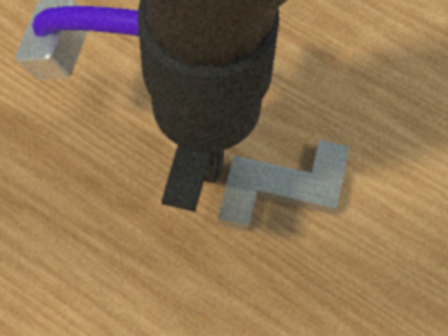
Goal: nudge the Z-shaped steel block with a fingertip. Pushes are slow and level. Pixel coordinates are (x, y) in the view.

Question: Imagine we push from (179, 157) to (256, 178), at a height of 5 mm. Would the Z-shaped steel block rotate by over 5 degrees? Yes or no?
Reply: No

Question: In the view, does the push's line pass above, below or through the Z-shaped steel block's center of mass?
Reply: Through it

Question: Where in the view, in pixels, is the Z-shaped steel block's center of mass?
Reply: (284, 184)

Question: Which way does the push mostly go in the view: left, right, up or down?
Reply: right
